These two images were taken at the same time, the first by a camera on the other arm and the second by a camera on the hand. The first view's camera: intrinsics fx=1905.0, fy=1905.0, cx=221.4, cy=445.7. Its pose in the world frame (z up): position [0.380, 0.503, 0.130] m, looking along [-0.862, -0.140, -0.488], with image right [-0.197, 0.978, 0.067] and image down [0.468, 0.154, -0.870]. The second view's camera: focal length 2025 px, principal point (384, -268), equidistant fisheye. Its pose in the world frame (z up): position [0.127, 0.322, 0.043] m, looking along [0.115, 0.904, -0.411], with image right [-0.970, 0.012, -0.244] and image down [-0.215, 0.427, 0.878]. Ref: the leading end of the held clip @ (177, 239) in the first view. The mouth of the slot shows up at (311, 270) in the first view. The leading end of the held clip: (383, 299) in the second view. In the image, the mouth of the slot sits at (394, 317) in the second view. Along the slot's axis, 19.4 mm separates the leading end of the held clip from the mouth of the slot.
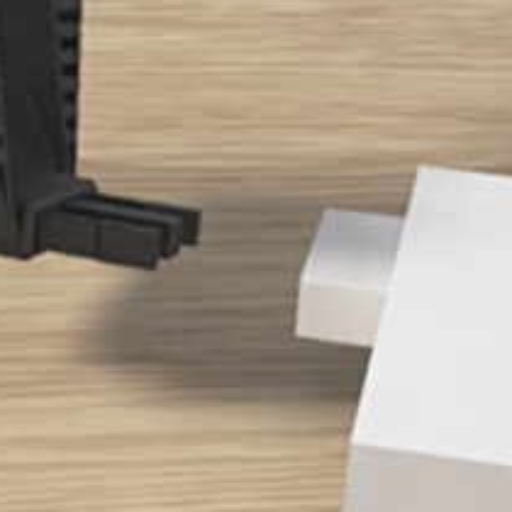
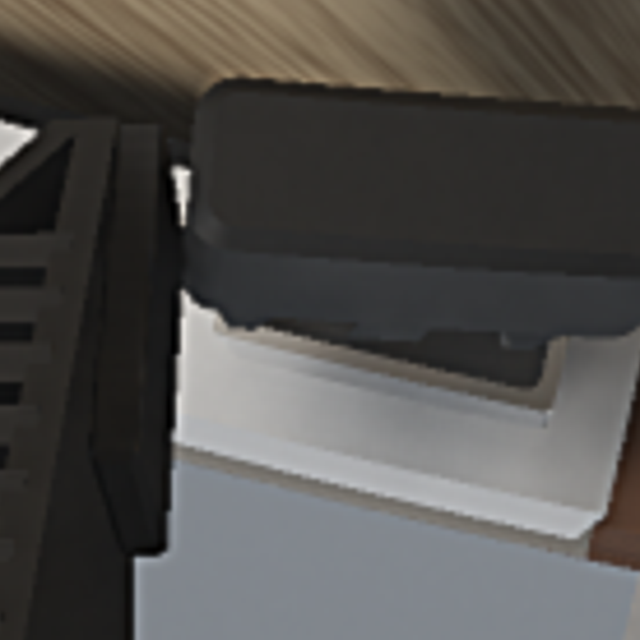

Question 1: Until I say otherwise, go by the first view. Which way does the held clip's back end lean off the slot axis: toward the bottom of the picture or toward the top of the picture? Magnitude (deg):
2.4° up
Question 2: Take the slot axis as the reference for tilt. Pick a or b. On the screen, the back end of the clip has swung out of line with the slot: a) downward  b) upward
b
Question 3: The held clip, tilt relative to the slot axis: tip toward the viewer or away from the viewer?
toward
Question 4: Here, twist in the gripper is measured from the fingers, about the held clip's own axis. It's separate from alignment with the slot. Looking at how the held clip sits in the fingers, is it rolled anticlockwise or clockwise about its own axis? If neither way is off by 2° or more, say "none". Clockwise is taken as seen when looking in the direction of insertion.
clockwise
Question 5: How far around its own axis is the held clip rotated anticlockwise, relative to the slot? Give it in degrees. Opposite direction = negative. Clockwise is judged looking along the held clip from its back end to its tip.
10.9
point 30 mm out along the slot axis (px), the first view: (104, 242)
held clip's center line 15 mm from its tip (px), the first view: (80, 222)
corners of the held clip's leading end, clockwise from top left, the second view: (230, 247), (538, 269), (535, 350), (224, 328)
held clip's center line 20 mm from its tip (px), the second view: (422, 249)
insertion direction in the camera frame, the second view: [0.03, 0.43, 0.90]
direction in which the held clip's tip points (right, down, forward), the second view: [-0.11, 0.41, 0.90]
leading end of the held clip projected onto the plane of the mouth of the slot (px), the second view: (392, 341)
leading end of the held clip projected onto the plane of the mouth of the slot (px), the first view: (312, 257)
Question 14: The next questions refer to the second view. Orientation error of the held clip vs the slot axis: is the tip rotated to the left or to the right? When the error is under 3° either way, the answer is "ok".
left
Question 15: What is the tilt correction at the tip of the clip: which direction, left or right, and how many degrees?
Right, 8.3°
